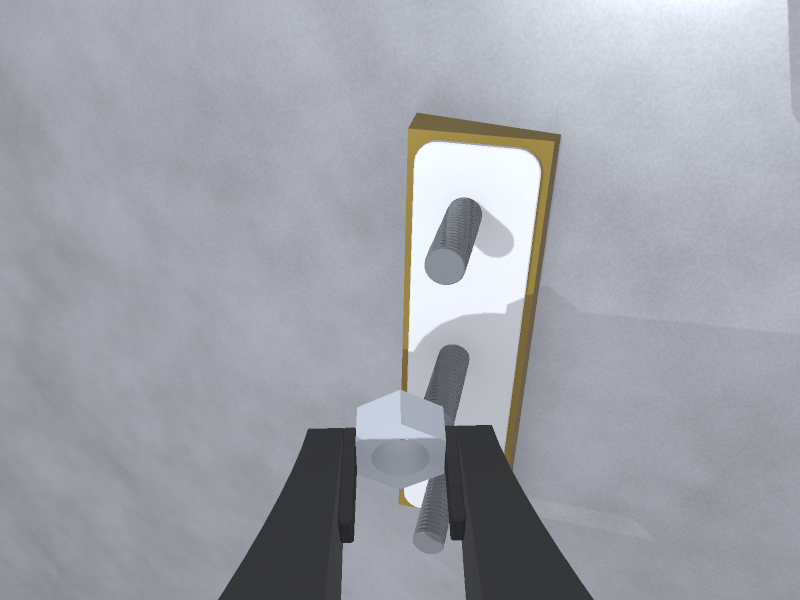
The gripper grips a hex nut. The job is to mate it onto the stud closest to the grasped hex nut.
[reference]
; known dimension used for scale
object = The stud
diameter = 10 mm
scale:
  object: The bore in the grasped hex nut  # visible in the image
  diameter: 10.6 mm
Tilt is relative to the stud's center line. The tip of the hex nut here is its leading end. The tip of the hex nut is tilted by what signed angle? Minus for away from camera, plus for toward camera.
+4°
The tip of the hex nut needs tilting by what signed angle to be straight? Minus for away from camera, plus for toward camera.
-4°
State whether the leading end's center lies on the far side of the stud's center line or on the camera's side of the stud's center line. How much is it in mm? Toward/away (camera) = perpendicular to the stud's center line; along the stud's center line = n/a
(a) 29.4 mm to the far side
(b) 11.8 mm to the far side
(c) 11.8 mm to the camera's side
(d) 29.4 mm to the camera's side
b
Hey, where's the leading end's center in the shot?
[399, 422]
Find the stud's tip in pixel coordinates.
[444, 267]
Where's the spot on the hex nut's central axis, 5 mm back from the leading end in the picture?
[400, 443]
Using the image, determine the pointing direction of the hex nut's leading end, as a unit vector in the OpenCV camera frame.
[-0.01, -0.62, 0.78]
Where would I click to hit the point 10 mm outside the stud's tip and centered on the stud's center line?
[436, 288]
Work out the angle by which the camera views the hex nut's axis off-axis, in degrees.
49°
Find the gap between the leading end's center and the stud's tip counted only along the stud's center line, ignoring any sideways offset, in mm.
41.5 mm
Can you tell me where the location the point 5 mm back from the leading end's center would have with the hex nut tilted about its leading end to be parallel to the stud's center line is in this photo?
[393, 440]
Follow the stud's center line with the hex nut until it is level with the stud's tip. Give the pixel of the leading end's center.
[438, 311]
